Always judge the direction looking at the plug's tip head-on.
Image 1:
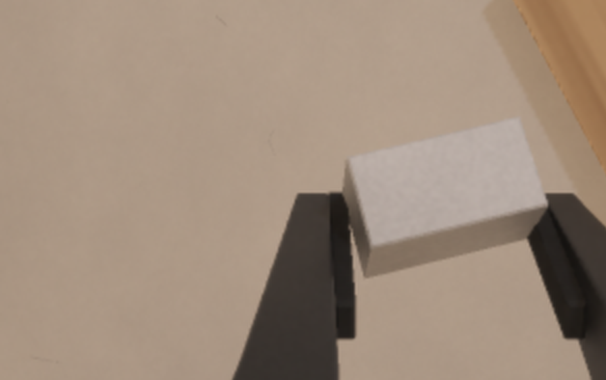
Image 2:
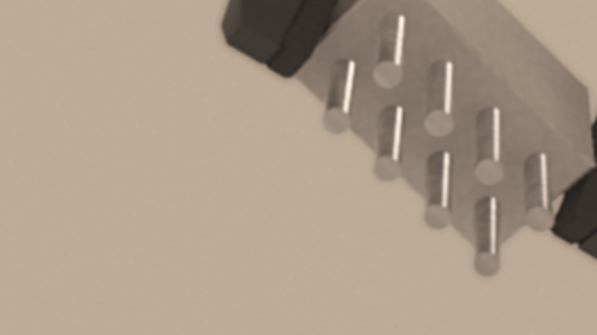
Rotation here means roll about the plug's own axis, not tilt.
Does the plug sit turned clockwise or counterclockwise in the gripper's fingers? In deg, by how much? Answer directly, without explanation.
Clockwise, 14 degrees
